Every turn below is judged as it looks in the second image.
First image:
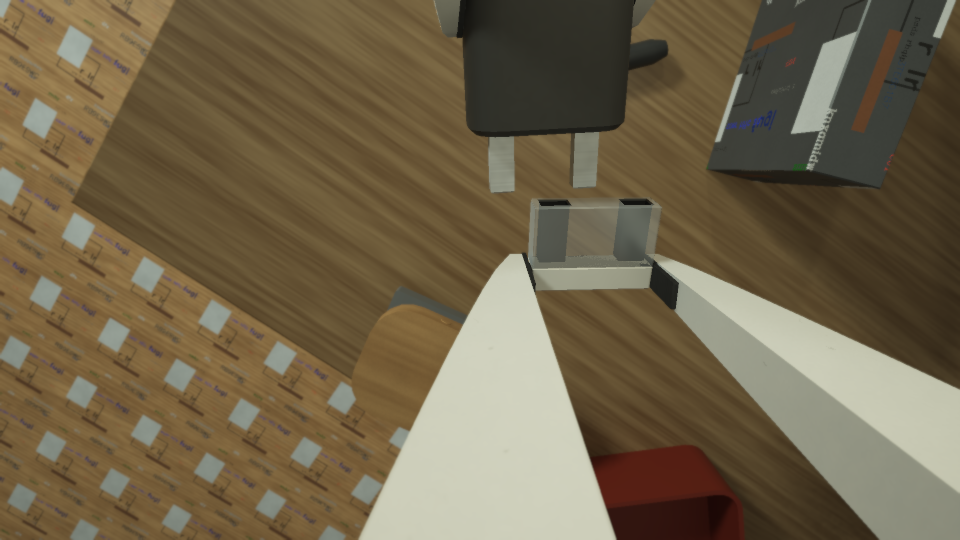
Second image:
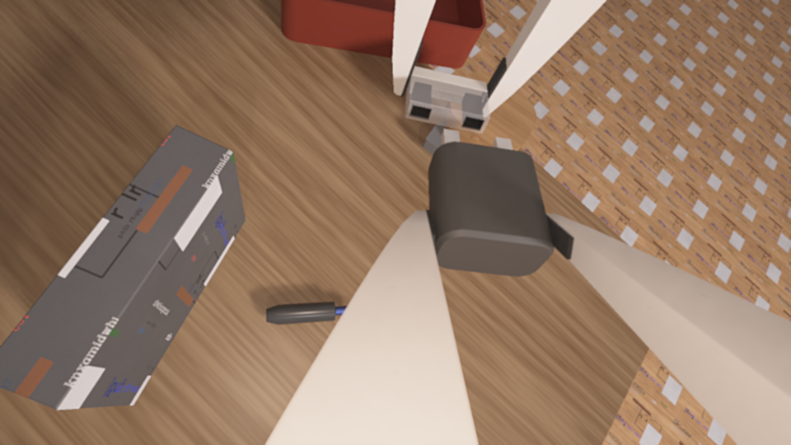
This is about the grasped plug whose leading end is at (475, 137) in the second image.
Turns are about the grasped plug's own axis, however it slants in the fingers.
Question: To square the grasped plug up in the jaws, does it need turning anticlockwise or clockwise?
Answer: anticlockwise
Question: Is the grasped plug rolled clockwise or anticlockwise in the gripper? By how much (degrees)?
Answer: 10° clockwise
